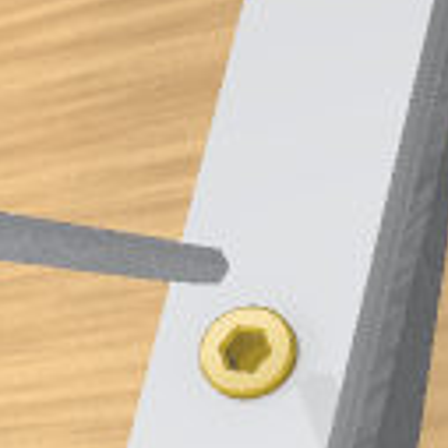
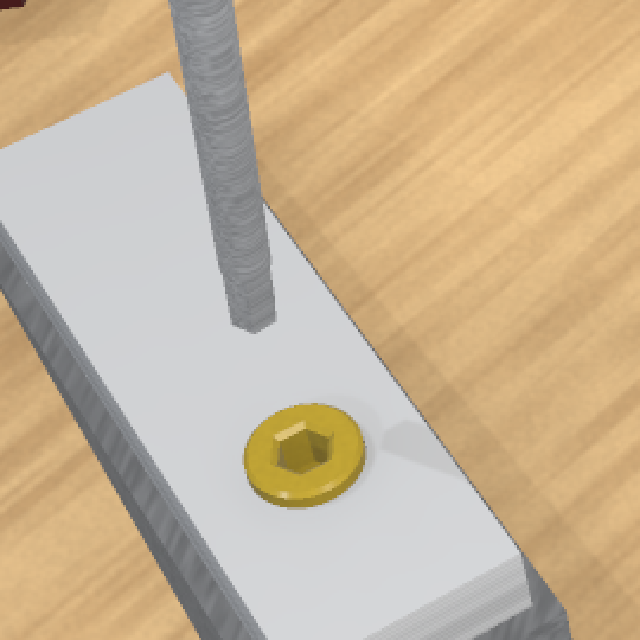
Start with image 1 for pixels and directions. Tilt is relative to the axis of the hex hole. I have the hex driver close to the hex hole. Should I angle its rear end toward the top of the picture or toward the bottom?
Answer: Top
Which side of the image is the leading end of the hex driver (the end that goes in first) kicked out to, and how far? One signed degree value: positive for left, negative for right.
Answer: -8.4°
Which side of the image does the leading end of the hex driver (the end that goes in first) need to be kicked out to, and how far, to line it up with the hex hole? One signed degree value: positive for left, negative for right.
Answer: 8.4°
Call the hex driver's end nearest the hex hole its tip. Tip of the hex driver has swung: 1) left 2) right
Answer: 2
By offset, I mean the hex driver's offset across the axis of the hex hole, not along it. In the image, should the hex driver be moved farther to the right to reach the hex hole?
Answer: No
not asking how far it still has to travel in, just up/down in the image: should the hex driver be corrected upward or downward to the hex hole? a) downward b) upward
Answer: a
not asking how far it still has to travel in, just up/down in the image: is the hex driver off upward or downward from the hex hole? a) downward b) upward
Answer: b
